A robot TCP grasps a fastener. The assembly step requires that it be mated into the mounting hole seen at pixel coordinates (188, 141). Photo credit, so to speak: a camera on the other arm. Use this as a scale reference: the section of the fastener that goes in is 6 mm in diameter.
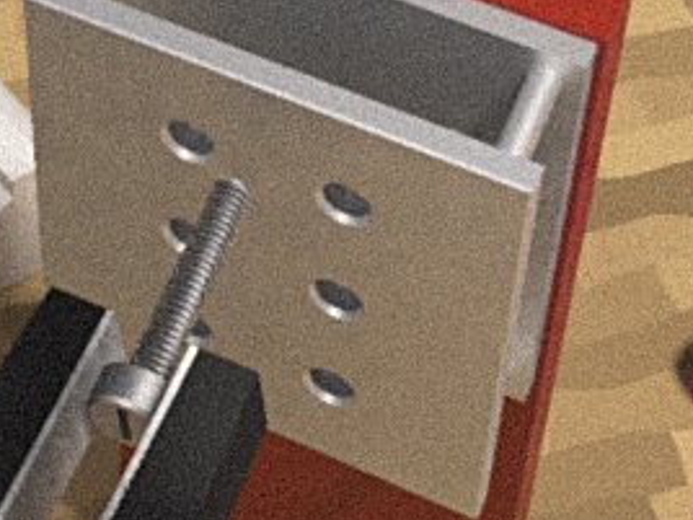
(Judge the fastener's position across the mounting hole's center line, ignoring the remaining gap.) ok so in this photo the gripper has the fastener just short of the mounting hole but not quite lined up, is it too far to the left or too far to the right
too far to the right
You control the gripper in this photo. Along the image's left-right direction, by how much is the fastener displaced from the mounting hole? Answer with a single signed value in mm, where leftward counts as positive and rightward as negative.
-9 mm
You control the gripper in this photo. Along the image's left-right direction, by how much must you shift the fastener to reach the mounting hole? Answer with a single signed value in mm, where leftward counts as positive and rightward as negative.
+9 mm
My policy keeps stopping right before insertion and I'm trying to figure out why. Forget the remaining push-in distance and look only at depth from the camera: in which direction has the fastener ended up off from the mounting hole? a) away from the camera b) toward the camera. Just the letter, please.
b
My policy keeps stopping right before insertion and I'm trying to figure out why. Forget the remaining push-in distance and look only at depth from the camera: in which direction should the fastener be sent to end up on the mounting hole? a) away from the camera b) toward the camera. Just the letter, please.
a
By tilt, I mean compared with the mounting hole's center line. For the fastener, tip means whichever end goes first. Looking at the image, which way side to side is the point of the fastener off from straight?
Left
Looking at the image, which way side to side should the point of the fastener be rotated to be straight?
Right
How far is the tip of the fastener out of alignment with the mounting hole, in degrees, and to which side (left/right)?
3.5 degrees, left
